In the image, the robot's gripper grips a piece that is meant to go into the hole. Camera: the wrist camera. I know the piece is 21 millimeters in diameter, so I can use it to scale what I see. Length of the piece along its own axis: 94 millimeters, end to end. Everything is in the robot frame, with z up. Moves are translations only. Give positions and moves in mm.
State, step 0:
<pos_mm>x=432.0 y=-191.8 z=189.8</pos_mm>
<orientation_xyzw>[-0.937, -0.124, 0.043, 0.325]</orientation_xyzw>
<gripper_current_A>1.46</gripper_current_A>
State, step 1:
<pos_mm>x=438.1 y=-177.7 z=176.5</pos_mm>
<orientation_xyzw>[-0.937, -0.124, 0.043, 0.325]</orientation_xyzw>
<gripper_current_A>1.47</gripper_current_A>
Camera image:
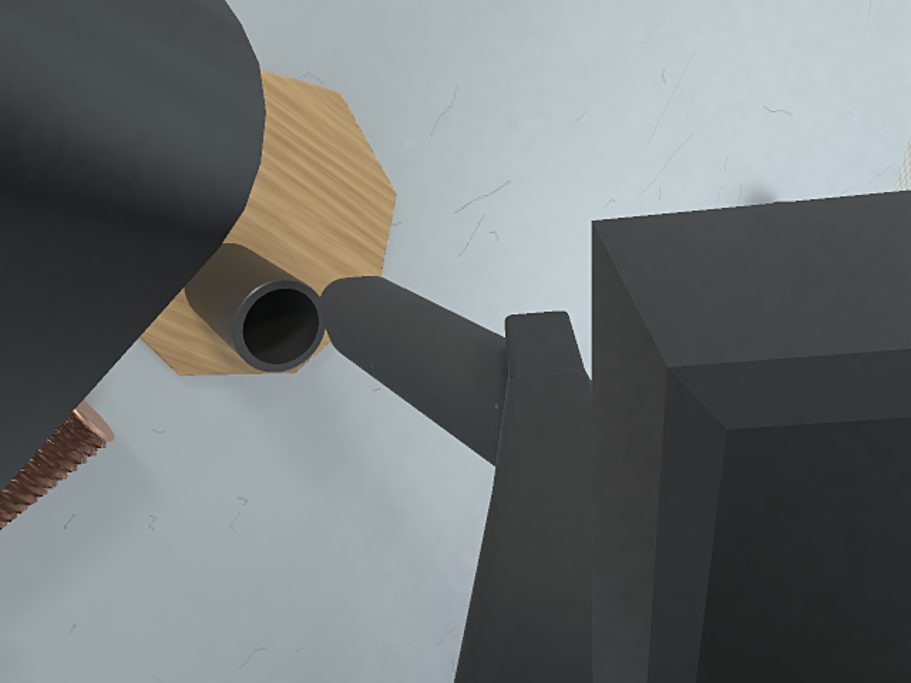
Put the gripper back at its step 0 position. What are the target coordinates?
x=432.0 y=-191.8 z=189.8

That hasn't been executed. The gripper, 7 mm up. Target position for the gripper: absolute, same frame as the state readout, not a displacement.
x=438.1 y=-177.7 z=183.5

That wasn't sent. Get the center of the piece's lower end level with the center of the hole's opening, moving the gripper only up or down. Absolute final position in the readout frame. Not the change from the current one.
x=438.1 y=-177.7 z=162.2
